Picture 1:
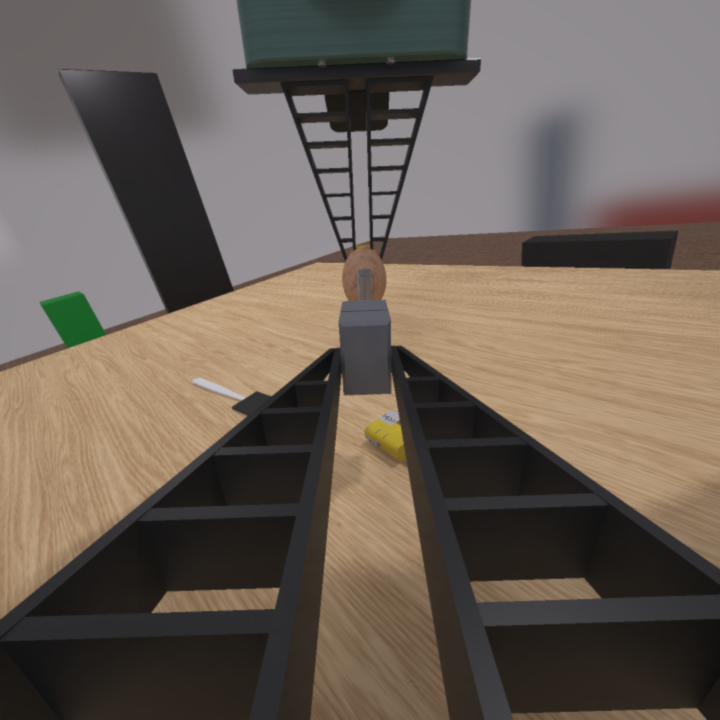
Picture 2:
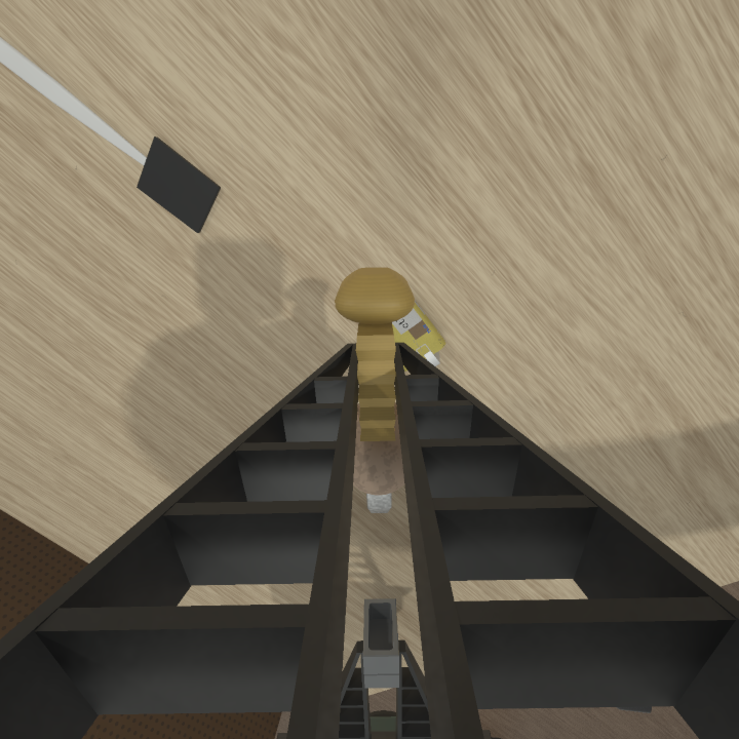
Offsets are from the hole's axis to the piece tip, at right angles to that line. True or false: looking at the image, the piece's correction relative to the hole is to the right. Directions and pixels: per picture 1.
False

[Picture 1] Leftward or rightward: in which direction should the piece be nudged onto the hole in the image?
Leftward
